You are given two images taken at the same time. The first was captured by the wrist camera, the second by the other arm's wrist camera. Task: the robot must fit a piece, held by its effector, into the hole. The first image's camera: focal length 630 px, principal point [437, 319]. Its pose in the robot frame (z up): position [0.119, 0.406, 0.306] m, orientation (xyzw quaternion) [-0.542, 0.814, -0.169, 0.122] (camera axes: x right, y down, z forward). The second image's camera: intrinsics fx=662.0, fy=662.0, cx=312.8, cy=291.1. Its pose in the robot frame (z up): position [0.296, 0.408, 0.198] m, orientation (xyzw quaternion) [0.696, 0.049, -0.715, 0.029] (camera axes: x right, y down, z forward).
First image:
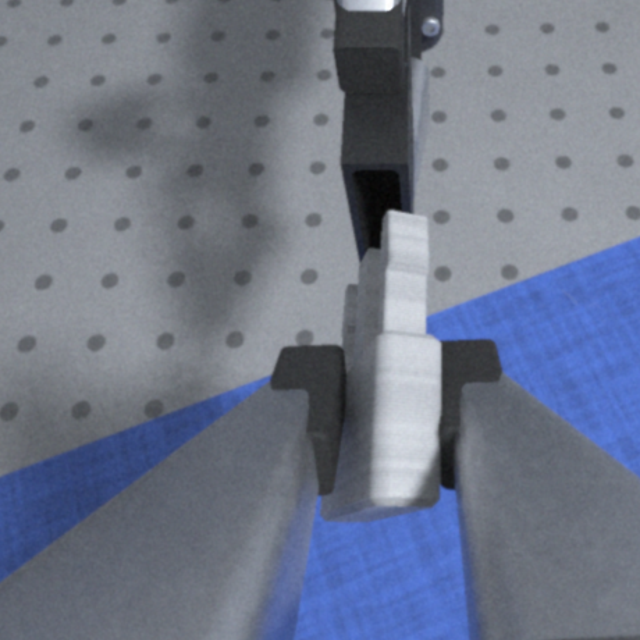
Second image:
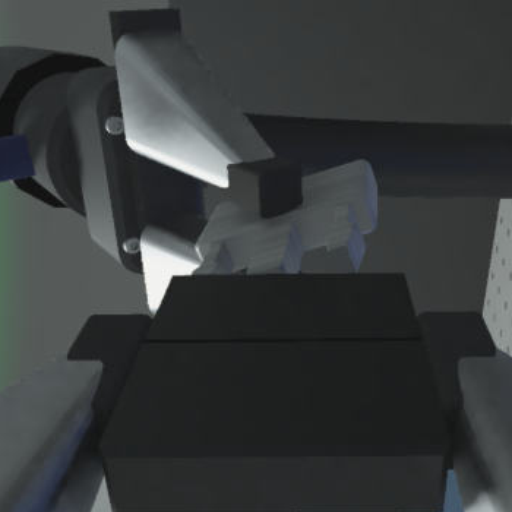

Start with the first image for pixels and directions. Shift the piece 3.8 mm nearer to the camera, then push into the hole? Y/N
No. That move goes the wrong way. Tilt the piece's tail end 5° nearer to the camera, pivoting on its leading end. Twist it 19° anticlockwise, as seen from its tail end. Shift the piece 3.8 mm further from the camera. Then guide it straight in.
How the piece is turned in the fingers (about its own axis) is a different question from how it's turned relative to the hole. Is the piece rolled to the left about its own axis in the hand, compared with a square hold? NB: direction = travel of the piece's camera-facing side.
no
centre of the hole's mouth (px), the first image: [382, 234]
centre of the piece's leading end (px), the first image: [381, 258]
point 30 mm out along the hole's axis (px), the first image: [379, 387]
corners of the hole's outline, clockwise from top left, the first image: [350, 170], [399, 169], [407, 283], [370, 283]
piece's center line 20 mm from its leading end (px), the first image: [377, 367]
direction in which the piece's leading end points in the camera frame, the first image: [0.01, -0.93, 0.36]
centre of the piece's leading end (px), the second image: [269, 283]
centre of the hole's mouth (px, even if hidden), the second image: [288, 301]
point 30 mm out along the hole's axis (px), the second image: [293, 234]
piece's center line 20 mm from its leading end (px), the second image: [283, 238]
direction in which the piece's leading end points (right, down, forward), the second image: [-0.09, 0.49, -0.87]
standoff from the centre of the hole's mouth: 7.5 mm
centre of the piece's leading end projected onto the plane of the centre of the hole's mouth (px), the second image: [267, 302]
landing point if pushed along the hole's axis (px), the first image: [382, 222]
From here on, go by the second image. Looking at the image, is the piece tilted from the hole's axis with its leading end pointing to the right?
no
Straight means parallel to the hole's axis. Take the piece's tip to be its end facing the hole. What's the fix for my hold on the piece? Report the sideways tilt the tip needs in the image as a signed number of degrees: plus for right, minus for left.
5°
